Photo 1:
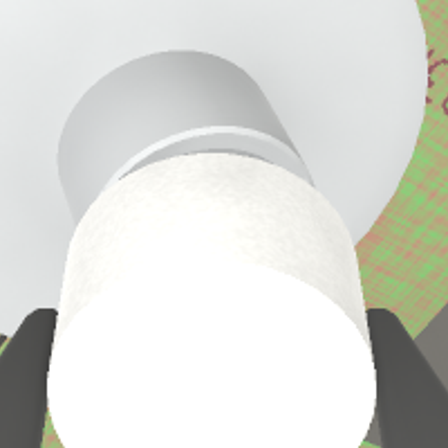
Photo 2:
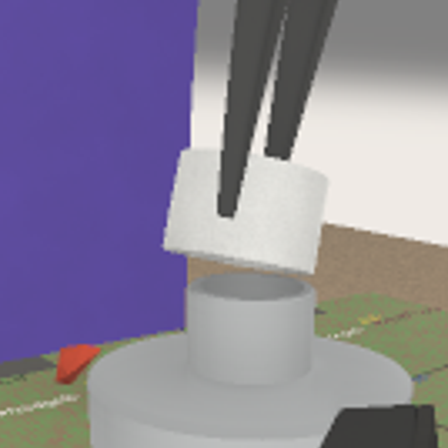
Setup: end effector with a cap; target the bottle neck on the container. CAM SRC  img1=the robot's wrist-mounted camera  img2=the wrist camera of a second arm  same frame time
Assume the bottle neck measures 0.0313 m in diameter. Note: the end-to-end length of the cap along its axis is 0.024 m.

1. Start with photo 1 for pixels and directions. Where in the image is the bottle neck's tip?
(204, 232)
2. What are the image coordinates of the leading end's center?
(211, 280)
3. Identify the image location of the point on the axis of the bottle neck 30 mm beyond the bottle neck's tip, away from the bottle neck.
(274, 388)
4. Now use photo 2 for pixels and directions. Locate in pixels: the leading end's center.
(237, 262)
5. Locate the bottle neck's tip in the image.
(251, 285)
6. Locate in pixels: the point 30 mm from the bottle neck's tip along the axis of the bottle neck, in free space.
(256, 161)
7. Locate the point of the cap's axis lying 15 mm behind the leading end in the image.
(248, 201)
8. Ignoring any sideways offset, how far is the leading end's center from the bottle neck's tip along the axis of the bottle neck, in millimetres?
5.3 mm
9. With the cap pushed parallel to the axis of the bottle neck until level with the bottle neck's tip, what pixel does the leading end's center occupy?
(237, 284)
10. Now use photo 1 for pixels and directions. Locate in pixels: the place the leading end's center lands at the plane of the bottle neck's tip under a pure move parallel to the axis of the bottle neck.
(200, 255)
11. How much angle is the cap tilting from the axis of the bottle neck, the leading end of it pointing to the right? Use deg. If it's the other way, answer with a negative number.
13
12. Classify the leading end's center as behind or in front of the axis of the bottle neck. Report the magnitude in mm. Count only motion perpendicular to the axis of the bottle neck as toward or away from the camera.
3.4 mm behind
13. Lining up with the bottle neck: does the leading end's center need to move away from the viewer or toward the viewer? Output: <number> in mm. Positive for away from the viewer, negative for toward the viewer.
-3.4
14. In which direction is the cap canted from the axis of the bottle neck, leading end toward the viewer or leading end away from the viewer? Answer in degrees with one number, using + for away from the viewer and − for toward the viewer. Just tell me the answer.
10
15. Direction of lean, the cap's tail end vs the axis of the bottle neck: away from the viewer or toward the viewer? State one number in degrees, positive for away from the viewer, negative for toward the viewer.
-10
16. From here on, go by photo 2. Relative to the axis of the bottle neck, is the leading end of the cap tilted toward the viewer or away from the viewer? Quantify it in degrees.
14 degrees toward
